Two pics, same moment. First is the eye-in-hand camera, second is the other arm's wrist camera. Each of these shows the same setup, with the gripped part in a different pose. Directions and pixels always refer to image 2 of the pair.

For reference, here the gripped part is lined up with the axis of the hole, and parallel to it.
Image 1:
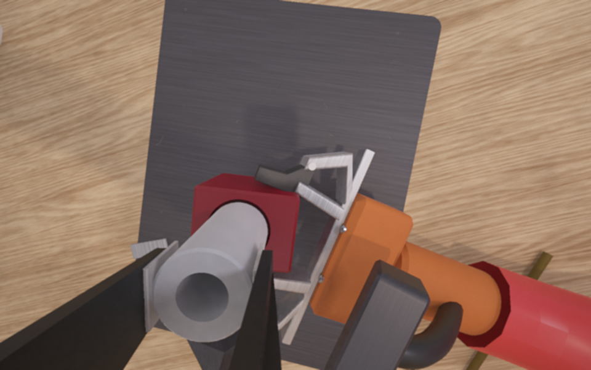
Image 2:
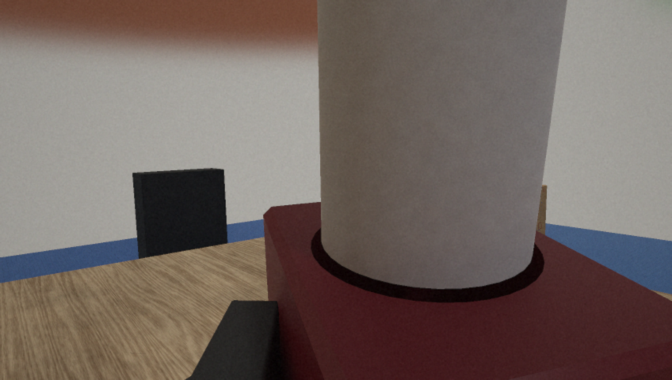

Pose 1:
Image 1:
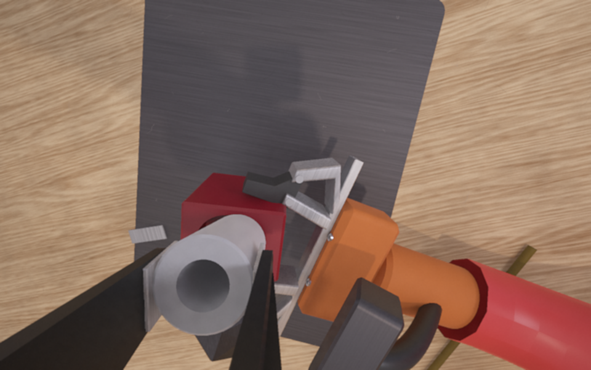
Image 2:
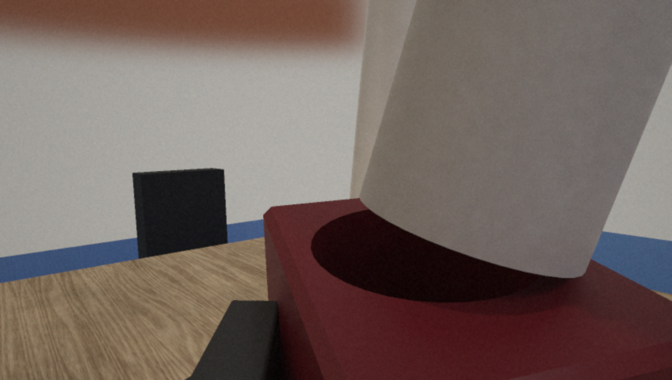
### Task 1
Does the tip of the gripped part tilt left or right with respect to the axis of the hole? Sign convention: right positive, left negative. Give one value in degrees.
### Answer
-14

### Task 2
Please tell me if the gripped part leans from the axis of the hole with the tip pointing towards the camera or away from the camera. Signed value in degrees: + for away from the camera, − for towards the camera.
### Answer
-9

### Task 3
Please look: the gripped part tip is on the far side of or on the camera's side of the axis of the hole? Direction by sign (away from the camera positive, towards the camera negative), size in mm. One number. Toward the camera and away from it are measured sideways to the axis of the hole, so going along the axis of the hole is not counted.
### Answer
-3.3
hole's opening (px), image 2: (422, 242)
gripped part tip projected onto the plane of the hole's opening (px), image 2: (462, 255)
